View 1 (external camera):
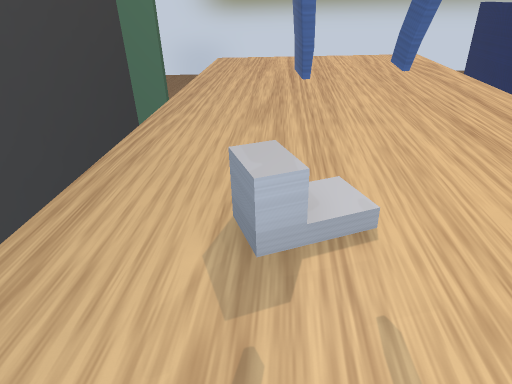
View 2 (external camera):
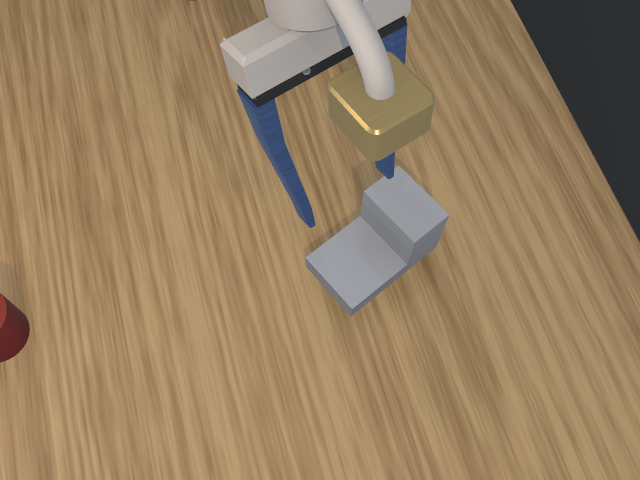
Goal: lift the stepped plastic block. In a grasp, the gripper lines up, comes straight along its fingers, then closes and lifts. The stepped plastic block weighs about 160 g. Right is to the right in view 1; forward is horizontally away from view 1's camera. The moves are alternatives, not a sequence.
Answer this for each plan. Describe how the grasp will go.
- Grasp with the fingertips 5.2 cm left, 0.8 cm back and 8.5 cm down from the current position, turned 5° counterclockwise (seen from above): It's held firmly, and lifts cleanly.
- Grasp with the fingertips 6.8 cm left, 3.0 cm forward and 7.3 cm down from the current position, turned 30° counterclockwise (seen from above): It slips out as the fingers close.
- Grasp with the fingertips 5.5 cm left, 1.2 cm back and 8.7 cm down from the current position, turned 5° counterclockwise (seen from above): It's held firmly, and lifts cleanly.
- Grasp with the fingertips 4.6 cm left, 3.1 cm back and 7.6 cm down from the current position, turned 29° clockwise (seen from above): It slips out as the fingers close.
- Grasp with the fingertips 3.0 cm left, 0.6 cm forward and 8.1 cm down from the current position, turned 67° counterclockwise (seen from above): A finger hits the stepped plastic block on the way in.
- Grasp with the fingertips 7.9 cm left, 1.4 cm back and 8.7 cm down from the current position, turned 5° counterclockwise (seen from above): A finger hits the stepped plastic block on the way in.
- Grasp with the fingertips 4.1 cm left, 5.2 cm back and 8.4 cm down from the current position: The fingers miss it, and close on air.
